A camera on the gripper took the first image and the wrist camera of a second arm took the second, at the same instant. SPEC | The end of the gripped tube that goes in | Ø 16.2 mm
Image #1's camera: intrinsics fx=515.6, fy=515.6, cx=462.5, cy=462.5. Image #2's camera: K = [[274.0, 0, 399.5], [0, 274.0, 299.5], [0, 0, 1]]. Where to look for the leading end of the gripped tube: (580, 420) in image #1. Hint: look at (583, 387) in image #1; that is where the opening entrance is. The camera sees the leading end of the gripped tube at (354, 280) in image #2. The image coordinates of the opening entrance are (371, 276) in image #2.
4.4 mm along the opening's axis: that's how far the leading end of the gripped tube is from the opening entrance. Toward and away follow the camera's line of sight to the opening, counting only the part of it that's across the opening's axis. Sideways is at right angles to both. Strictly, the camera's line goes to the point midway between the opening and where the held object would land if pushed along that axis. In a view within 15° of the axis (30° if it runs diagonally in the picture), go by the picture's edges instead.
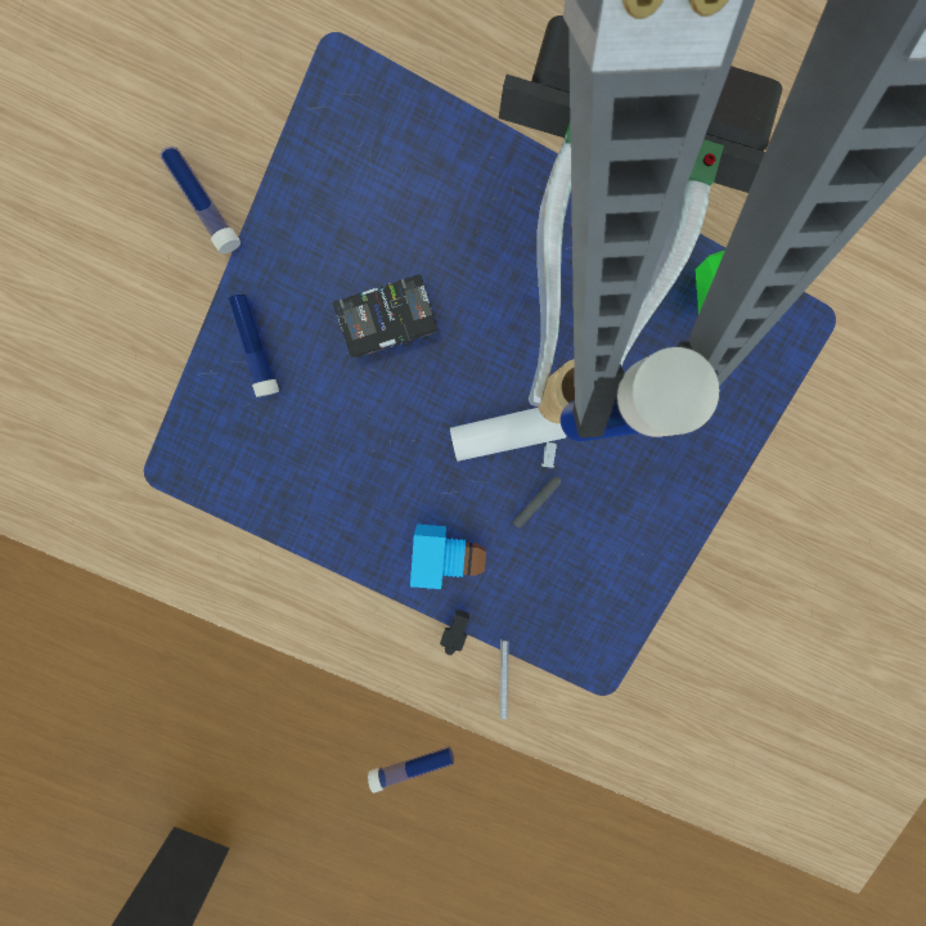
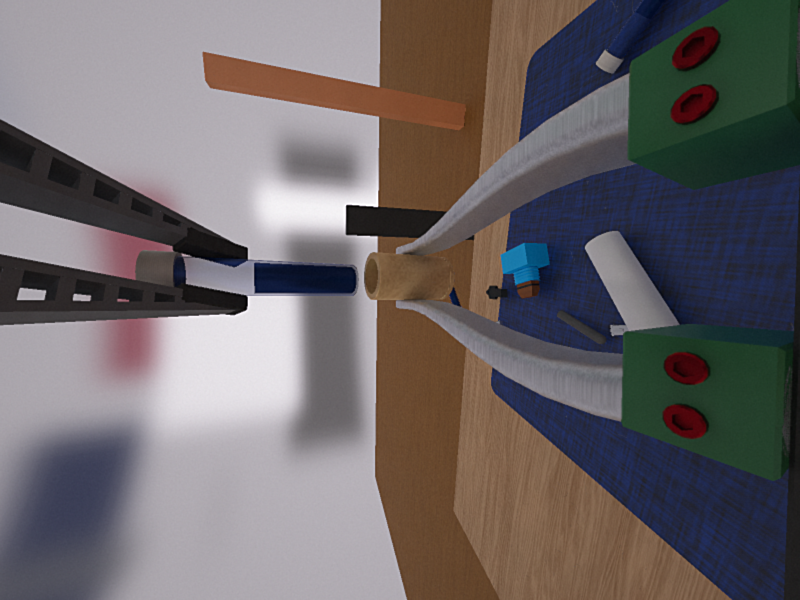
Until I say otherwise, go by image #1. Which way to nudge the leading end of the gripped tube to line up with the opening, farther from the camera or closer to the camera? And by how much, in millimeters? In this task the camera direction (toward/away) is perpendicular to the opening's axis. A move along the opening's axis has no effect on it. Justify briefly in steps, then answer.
Image #1: leading end at (580, 420), opening at (583, 387)
Image #2: leading end at (354, 280), opening at (371, 276)
Let g be the gap along the axis, d the offset away from image #1's camera, and s the offset downward in image #1
s ≈ 11.5 mm
In image #1 it looks -6.8 mm out along the axis: 0.29 g + 0.95 d - 0.09 s = -6.8
In image #2 it looks 8.7 mm out along the axis: 0.94 g - 0.24 d + 0.25 s = 8.7
Solving: g = 4.3 mm, d = -7.4 mm
=> farther, 7.4 mm
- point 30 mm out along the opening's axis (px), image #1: (606, 374)
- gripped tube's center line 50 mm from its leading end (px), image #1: (625, 406)
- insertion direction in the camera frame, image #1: [-0.03, 0.00, 1.00]
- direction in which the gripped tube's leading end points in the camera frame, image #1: [-0.03, 0.00, 1.00]
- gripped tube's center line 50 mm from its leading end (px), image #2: (244, 277)
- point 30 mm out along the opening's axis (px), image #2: (306, 274)
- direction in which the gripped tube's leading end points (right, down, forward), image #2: [0.90, -0.01, 0.44]
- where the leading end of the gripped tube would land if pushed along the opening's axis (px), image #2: (362, 280)
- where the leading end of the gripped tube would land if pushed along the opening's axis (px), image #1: (577, 421)
